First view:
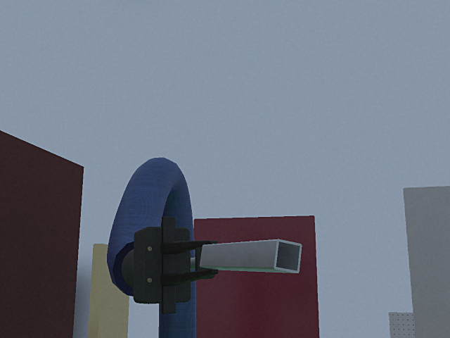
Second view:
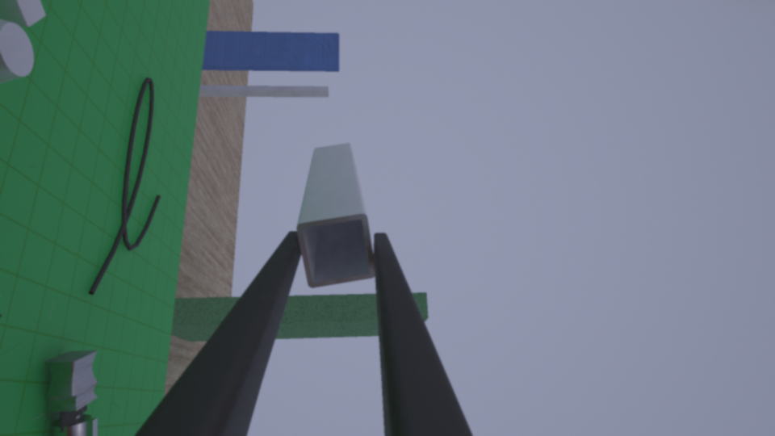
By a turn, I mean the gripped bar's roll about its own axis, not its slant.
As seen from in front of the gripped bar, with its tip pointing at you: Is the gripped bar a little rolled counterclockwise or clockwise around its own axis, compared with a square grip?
Clockwise
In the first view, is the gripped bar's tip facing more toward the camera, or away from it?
Toward
